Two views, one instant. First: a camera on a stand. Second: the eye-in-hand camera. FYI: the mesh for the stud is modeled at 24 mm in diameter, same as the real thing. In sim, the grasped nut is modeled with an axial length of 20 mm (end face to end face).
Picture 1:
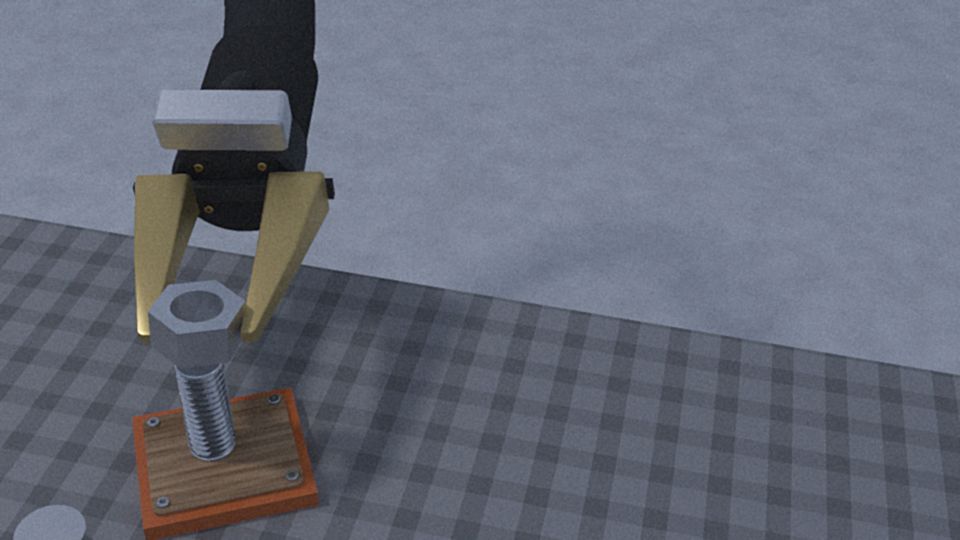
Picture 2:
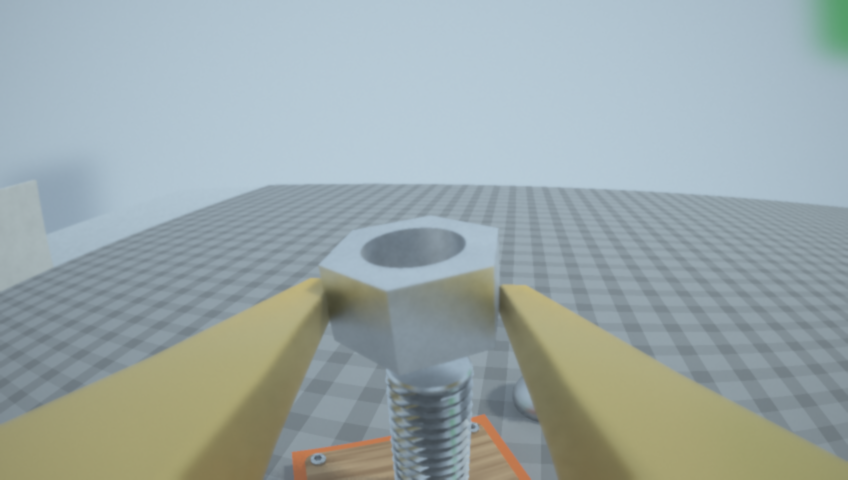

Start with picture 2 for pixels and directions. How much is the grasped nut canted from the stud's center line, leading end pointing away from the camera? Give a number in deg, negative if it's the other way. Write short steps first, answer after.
If it were straight, the grasped nut would be seen about 63° from end-on
It's seen about 58° from end-on
Its upper end leans 63 - 58 = 5° nearer to the camera, so its leading end points further from the camera
Answer: +5
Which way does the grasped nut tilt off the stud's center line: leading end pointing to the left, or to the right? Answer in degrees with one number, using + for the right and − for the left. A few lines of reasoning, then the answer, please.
Leading end at [420, 320]
20 mm back along its center line: [413, 247]
If it were straight, that would be at [418, 244]
The difference has a component of 5.5 px to the left
At about 4.28 px/mm, that's 5.5 / 4.28 = 1.3 mm
Its upper end leans asin(1.3 / 20) = 4° that way, so its leading end points to the right
Answer: +4
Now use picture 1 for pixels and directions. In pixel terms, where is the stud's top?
[198, 360]
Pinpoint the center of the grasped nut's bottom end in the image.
[199, 340]
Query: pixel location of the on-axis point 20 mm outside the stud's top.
[193, 329]
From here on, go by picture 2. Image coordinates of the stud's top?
[429, 363]
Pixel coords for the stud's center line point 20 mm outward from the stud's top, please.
[427, 295]
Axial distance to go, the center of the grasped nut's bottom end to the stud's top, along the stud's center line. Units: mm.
13.1 mm
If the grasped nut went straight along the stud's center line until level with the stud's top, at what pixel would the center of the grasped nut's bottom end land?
[422, 364]
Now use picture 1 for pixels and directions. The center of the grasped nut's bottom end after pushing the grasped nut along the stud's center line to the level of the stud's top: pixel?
[202, 360]
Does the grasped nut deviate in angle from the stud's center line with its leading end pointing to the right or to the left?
Left
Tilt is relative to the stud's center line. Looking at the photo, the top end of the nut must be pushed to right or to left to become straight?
left
